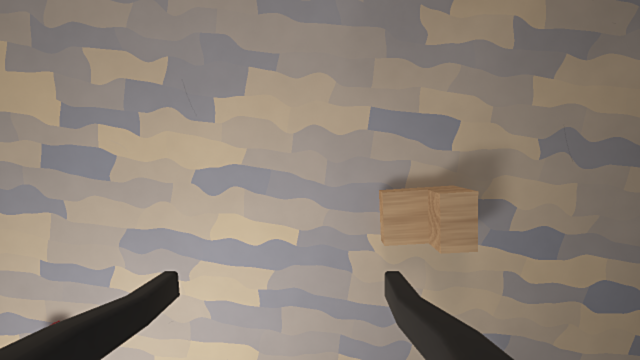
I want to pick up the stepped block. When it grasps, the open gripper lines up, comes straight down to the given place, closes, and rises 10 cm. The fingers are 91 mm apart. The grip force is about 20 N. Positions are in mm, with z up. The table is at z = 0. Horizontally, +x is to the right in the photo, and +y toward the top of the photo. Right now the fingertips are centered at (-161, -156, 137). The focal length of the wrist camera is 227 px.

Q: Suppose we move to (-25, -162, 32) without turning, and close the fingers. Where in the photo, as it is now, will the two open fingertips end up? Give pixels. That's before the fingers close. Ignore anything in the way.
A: (404, 226) and (508, 226)

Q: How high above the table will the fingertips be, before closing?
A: 32 mm

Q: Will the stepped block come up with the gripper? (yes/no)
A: yes

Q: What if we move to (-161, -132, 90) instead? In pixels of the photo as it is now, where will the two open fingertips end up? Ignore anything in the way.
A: (223, 208) and (366, 207)

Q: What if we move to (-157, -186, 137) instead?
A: (190, 345) and (389, 347)

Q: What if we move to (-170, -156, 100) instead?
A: (202, 250) and (352, 249)

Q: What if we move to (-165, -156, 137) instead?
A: (169, 284) and (375, 285)
